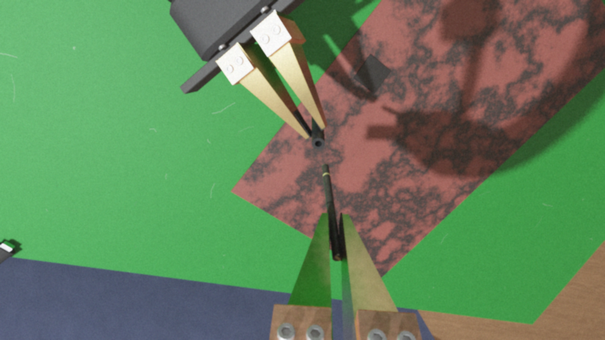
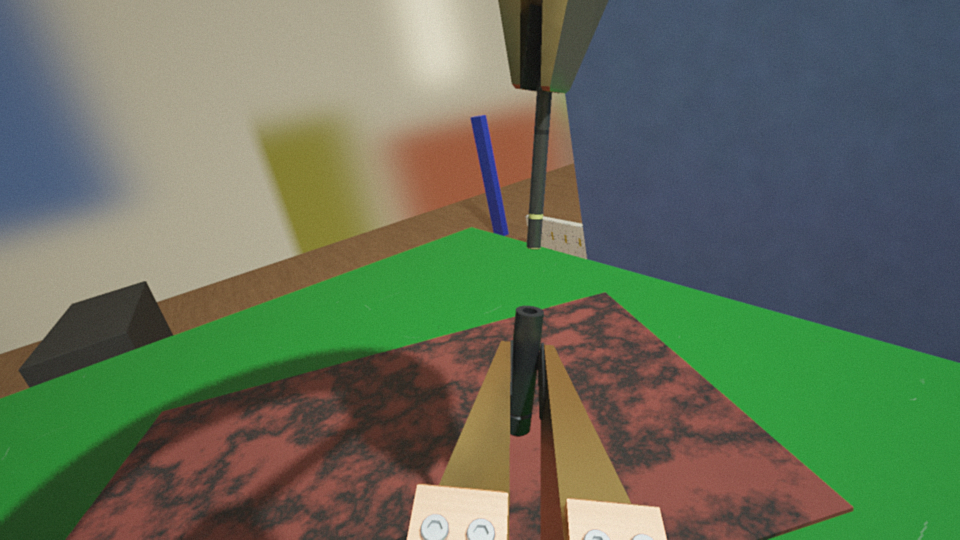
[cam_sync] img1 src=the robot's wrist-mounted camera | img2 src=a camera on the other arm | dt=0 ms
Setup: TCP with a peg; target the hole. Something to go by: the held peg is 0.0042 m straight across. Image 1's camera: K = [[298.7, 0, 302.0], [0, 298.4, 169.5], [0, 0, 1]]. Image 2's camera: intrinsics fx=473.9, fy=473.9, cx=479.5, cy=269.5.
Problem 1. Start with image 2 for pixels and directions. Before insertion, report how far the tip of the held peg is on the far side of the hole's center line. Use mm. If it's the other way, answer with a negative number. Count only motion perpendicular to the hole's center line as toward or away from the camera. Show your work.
Image 2: leading end at (533, 248), hole at (529, 310)
Image 1: leading end at (325, 166), hole at (318, 143)
Let g be the gap along the axis, d the offset away from image 2's camera, and s the offset to the right in image 2
s ≈ -0.9 mm
In image 2 it looks 18.5 mm out along the axis: 0.93 g + 0.37 d = 18.5
In image 1 it looks 13.5 mm out along the axis: 0.54 g + 0.74 d + 0.4 s = 13.5
Solving: g = 17.5 mm, d = 5.9 mm
=> +5.9
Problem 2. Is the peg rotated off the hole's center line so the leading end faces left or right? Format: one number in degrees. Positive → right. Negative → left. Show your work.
Leading end at (533, 248)
30 mm back along its center line: (540, 142)
If it were straight, that would be at (544, 142)
The difference has a component of 3.8 px left
At about 3.64 px/mm, that's 3.8 / 3.64 = 1.0 mm
Its back end leans asin(1.0 / 30) = 2° that way, so its leading end points right
=> +2
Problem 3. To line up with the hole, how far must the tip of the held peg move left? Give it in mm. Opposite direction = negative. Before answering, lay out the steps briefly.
Leading end at (533, 248), hole at (529, 310)
Gap along the axis ≈ 17.5 mm
Pushed straight in, it lands at (527, 303)
Its miss has a component of 3.1 px left
Scale that way ≈ 3.36 px/mm
Offset = 3.1 / 3.36 = 0.9 mm
=> -0.9
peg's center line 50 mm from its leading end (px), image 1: (333, 231)
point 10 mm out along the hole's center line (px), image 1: (318, 152)
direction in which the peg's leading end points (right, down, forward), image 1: [-0.02, -0.61, 0.79]
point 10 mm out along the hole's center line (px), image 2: (533, 278)
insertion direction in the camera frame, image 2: [-0.07, 0.95, 0.30]
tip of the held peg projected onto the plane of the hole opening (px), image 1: (324, 149)
